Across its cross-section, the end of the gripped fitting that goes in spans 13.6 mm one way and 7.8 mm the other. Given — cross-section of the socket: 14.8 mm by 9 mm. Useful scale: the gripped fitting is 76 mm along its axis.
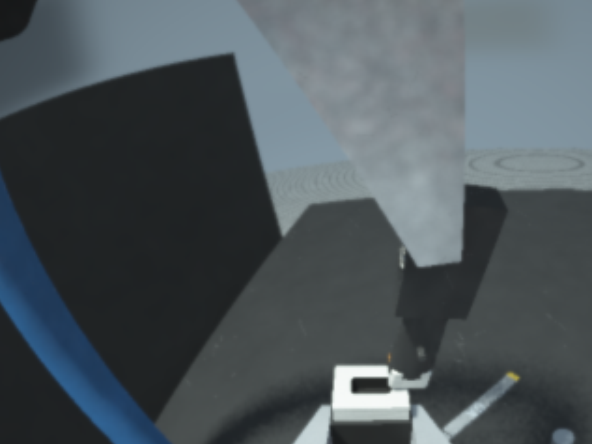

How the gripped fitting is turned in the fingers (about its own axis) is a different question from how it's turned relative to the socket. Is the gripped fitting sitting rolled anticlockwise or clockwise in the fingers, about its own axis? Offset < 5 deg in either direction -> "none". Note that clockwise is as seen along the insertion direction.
anticlockwise
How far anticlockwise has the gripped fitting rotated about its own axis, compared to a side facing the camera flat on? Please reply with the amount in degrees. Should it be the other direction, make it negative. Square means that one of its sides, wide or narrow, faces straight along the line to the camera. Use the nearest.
19
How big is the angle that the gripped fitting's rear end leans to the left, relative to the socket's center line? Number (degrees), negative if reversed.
-6
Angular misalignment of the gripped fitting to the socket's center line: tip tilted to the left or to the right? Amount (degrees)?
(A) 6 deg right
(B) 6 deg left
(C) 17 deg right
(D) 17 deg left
B
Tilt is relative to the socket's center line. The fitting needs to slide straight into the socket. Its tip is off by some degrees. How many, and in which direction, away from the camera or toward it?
13 degrees, away from the camera.
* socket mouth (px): (370, 385)
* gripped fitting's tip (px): (406, 379)
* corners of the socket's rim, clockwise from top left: (350, 376), (391, 376), (392, 394), (349, 394)
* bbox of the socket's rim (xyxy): [349, 376, 392, 394]
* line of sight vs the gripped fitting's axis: 34 deg
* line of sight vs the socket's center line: 45 deg
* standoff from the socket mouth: 2.5 mm
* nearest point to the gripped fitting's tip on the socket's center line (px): (370, 380)
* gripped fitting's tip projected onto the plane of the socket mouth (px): (406, 384)
